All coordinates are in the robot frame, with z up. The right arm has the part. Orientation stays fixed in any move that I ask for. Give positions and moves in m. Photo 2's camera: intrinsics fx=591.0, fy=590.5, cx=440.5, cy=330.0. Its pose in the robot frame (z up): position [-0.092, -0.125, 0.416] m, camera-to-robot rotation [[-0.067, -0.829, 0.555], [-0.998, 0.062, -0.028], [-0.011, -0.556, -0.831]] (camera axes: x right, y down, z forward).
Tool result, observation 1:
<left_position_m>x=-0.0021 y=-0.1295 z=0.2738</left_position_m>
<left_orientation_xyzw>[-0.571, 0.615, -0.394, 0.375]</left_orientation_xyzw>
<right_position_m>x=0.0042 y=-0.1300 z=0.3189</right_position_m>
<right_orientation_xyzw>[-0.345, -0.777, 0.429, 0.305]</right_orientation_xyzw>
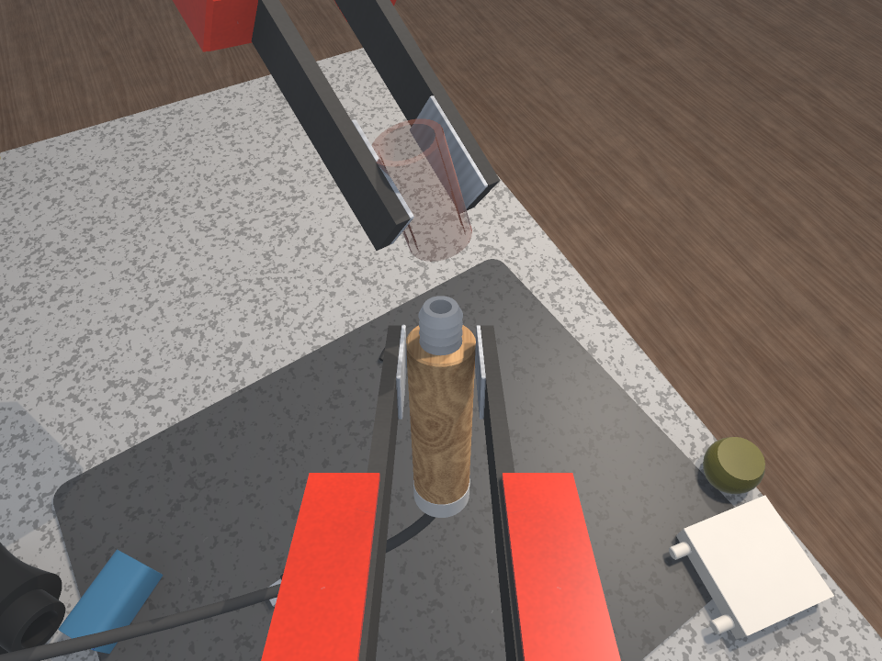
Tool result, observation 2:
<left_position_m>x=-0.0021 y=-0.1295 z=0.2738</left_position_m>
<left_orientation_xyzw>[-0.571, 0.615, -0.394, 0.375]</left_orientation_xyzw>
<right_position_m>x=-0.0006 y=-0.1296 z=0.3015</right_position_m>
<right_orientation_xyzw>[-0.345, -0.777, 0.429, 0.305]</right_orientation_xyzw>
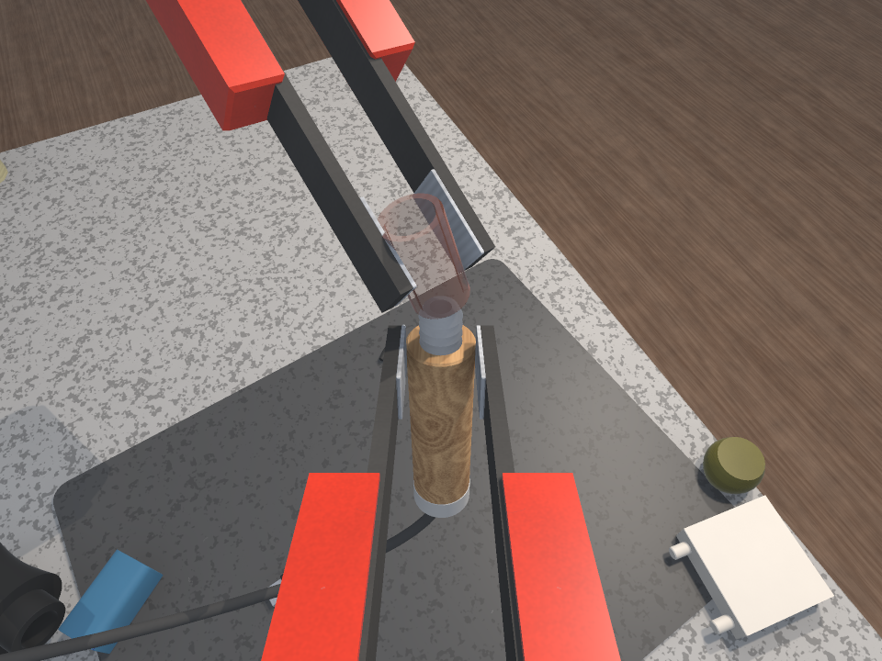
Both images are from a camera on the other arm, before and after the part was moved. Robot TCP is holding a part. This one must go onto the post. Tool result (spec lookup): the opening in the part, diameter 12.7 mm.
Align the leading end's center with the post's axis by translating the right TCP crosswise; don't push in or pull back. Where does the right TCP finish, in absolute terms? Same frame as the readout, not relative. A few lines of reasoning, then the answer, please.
Now at x=-0.0006 y=-0.1296 z=0.3015
Move by x=-0.0001 y=0.0000 z=0.0000
x: -0.0006 - 0.0001 = -0.0007
y: -0.1296 + 0.0000 = -0.1296
z: 0.3015 + 0.0000 = 0.3015
Answer: x=-0.0007 y=-0.1296 z=0.3015
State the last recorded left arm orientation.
[-0.571, 0.615, -0.394, 0.375]
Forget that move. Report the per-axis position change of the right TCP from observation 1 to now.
x=-0.0048 y=0.0004 z=-0.0174
